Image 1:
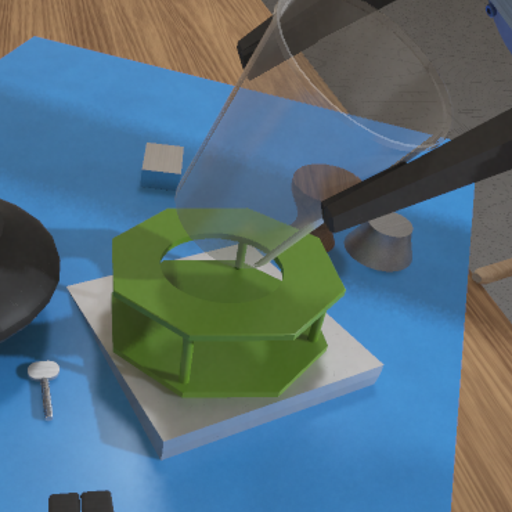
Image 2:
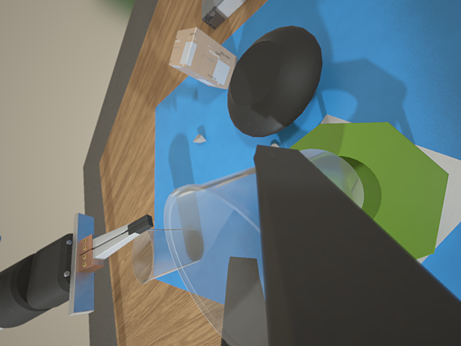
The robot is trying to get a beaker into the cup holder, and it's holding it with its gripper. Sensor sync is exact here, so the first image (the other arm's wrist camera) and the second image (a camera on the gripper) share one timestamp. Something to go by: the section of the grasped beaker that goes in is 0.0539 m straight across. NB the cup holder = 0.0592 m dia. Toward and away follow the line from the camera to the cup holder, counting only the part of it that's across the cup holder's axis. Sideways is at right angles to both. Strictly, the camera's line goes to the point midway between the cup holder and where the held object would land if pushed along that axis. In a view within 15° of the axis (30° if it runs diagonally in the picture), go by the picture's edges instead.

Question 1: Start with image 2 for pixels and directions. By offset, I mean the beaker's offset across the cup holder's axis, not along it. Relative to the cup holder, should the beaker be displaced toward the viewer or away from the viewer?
Toward the viewer

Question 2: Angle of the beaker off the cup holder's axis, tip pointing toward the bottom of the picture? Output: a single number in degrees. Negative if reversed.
-29.2

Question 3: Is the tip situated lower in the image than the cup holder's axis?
yes

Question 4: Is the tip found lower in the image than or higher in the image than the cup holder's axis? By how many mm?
2 mm lower
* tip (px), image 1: (229, 216)
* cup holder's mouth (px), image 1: (221, 265)
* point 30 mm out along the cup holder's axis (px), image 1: (229, 210)
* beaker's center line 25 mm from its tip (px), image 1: (260, 181)
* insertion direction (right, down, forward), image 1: [-0.01, 0.76, 0.65]
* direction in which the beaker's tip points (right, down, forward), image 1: [-0.37, 0.43, 0.82]
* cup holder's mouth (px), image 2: (331, 193)
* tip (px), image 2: (314, 189)
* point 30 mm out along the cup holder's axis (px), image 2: (318, 187)
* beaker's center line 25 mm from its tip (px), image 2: (296, 206)
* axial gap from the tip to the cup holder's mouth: 28 mm
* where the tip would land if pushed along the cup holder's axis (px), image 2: (327, 194)
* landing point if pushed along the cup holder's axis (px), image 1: (221, 269)

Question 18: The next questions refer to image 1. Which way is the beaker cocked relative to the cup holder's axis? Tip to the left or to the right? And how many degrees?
25.5° left

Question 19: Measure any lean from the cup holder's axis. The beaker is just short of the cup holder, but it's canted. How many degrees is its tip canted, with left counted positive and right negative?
+25.5°
